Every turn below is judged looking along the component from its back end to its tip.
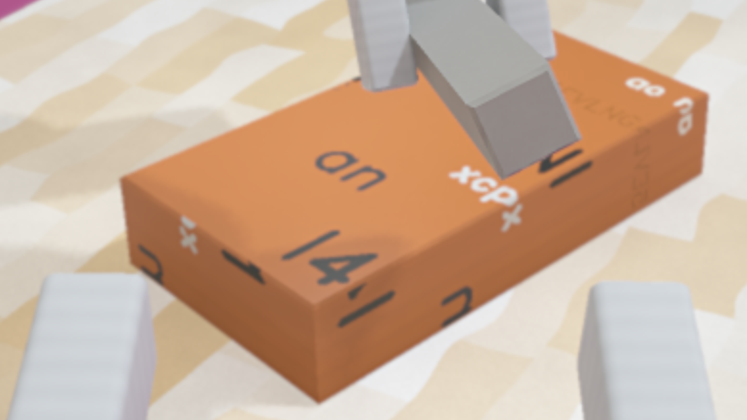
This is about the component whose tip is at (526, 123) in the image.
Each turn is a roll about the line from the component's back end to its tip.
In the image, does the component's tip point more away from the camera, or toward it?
Toward
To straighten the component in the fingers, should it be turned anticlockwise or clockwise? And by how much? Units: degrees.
17 deg anticlockwise
